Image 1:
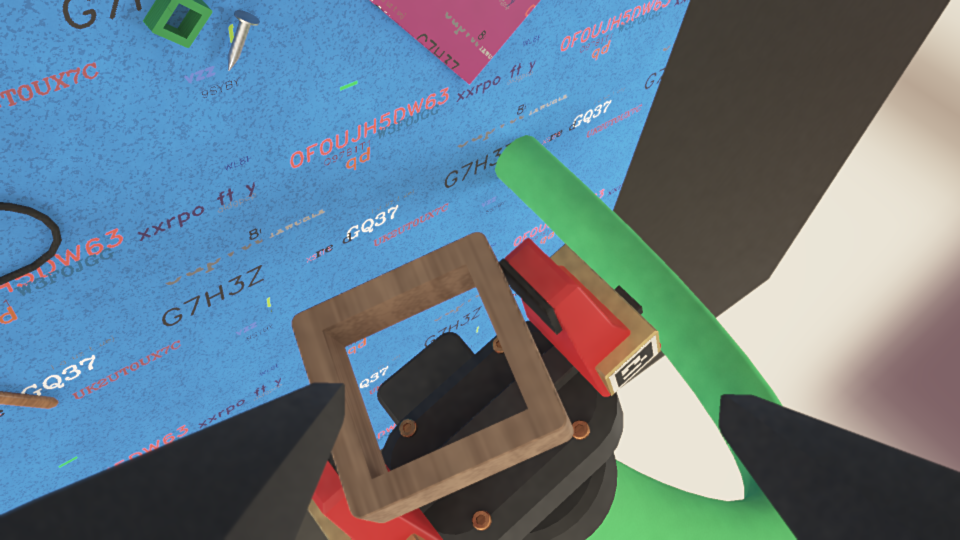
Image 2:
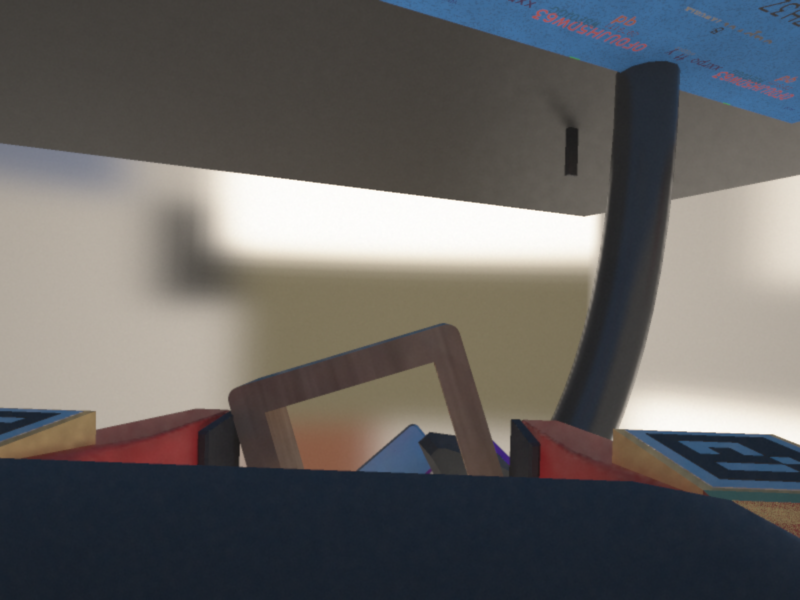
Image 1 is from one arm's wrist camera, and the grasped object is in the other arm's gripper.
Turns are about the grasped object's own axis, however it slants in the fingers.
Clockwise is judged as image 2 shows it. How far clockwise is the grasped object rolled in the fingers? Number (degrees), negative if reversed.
-18
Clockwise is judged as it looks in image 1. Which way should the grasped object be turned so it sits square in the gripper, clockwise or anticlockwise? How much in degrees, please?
anticlockwise, 18°
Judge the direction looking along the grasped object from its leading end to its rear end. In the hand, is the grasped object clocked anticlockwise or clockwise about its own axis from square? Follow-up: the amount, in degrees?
clockwise, 18°
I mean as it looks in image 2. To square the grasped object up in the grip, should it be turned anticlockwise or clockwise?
clockwise
